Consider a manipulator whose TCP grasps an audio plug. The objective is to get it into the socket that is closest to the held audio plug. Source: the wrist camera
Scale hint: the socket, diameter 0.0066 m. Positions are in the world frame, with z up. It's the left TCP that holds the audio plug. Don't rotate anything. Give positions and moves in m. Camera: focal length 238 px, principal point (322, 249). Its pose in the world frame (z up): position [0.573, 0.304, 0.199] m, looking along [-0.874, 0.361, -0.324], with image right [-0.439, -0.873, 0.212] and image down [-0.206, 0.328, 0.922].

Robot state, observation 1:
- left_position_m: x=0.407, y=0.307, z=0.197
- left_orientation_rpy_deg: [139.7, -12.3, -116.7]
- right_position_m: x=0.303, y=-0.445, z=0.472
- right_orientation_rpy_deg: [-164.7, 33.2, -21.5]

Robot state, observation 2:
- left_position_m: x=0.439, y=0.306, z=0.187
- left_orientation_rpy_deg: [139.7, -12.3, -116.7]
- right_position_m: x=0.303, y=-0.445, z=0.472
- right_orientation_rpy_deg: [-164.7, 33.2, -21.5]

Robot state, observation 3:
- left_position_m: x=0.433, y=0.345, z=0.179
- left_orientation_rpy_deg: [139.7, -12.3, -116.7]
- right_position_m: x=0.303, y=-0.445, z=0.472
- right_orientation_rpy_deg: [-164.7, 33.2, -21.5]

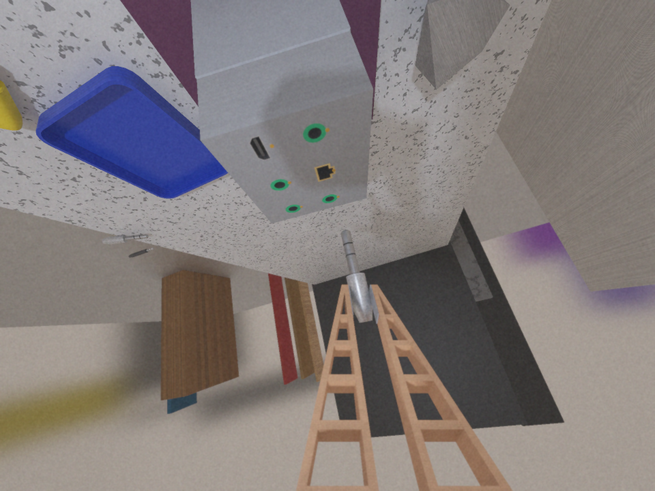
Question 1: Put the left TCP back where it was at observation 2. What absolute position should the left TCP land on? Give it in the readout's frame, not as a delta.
x=0.439, y=0.306, z=0.187
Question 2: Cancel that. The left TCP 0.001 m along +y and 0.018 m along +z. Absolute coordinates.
x=0.433, y=0.346, z=0.197
